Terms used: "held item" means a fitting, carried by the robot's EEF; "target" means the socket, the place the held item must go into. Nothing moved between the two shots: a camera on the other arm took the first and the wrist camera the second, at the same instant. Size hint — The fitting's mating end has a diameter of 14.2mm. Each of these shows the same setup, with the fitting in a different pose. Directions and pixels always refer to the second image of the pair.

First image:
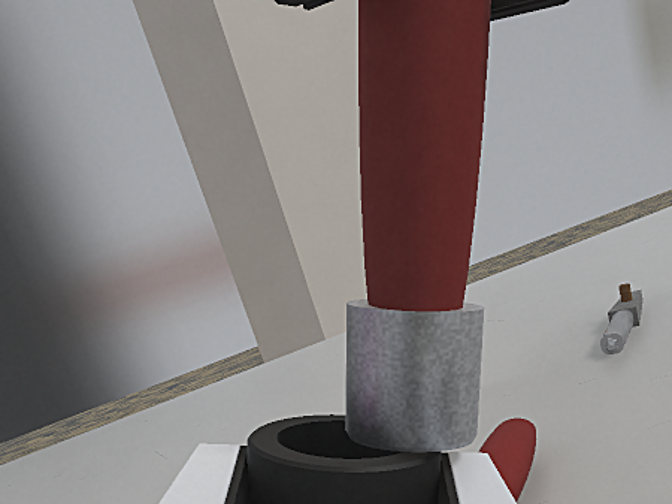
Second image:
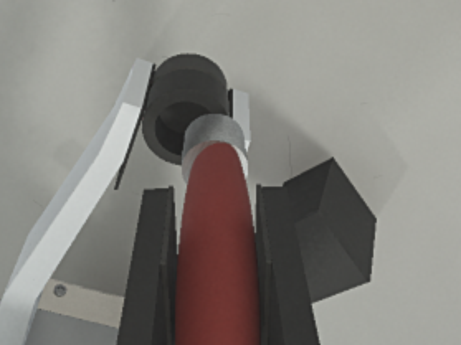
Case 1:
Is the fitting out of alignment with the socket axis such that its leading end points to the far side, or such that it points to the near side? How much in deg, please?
Far side, 3 deg
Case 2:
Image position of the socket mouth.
[185, 129]
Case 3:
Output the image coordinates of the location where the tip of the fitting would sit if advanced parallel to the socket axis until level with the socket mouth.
[214, 138]
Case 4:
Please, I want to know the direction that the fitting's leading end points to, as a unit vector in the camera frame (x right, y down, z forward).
[0.01, -0.41, 0.91]
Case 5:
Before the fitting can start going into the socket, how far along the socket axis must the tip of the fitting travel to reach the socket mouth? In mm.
0.5 mm

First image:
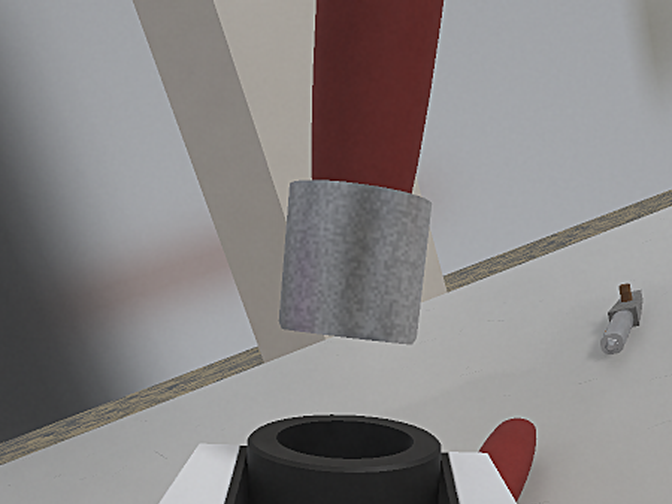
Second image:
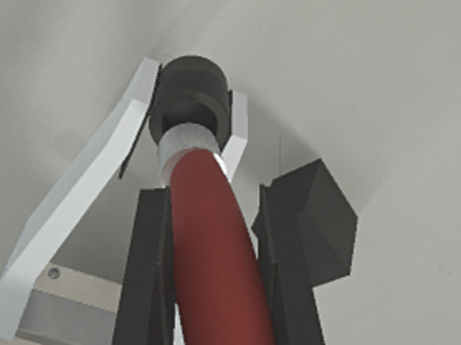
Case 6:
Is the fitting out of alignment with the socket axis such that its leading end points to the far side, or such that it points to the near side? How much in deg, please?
Far side, 7 deg
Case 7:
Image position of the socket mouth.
[189, 126]
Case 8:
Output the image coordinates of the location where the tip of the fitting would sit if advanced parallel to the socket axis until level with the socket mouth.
[189, 127]
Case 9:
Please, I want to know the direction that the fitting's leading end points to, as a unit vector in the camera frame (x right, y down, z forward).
[-0.12, -0.35, 0.93]
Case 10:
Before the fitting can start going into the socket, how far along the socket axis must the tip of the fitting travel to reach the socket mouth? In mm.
10.8 mm

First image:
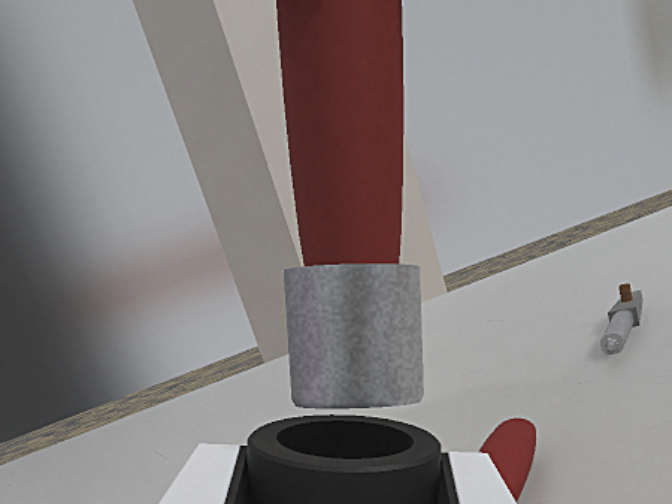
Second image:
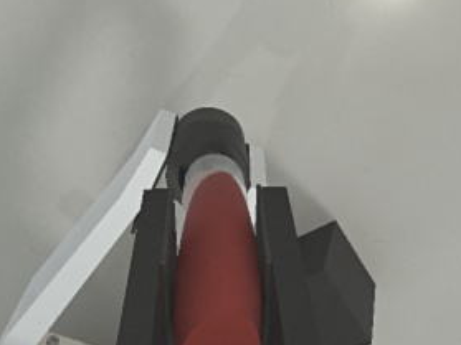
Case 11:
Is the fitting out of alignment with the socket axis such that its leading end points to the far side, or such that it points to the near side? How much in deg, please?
Far side, 10 deg
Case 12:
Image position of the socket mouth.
[207, 177]
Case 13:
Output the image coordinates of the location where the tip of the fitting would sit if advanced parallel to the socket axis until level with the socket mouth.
[214, 175]
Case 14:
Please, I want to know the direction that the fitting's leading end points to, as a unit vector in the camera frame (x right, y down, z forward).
[0.01, -0.16, 0.99]
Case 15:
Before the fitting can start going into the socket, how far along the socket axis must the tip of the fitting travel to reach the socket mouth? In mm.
3.6 mm

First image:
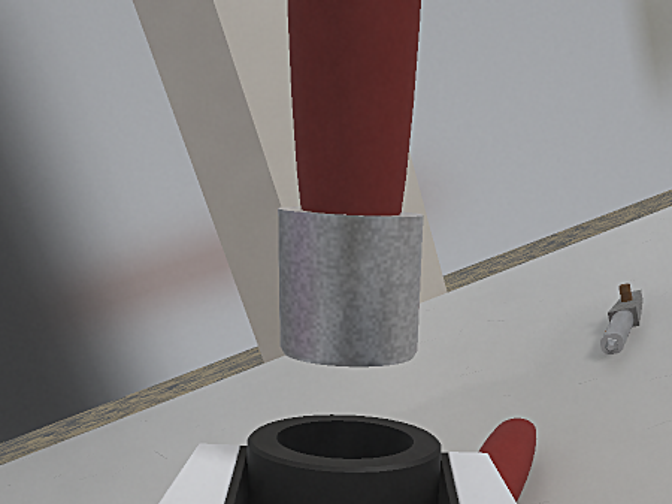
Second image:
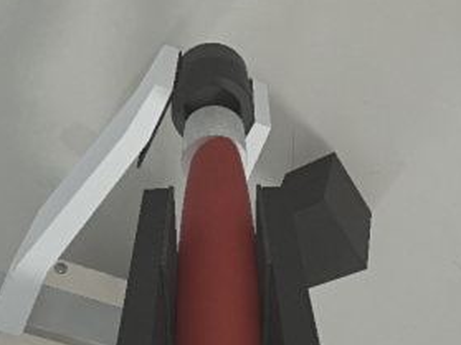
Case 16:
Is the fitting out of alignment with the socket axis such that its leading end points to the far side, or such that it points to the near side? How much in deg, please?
0 deg
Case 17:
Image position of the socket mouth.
[212, 113]
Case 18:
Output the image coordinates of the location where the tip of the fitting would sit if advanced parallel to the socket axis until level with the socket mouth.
[213, 113]
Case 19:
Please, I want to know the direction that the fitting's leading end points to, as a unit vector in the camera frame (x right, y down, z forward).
[0.01, -0.45, 0.89]
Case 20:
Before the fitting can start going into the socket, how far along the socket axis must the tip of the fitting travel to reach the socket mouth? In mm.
9.1 mm
